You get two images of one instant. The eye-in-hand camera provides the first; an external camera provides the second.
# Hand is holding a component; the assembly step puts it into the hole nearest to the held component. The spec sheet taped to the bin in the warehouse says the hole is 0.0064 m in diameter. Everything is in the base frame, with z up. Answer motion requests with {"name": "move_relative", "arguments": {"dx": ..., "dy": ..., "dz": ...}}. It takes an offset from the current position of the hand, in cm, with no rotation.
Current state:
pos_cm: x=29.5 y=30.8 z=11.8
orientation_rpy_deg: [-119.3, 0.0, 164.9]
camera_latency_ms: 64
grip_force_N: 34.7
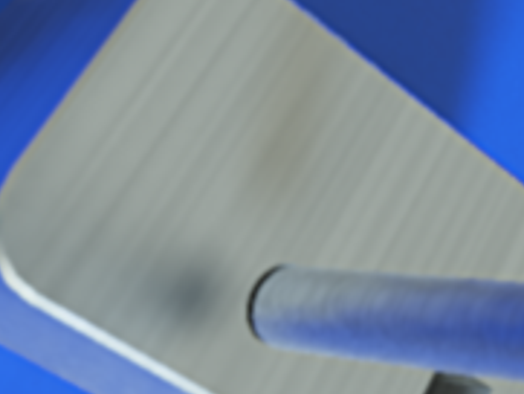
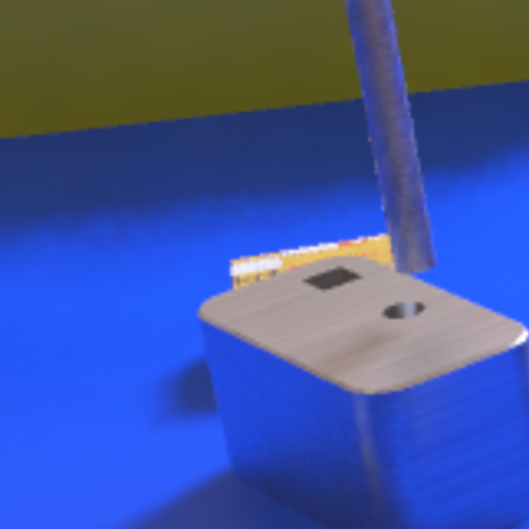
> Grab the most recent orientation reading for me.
[-119.3, 0.0, 164.9]
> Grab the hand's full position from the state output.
x=29.5 y=30.8 z=11.8
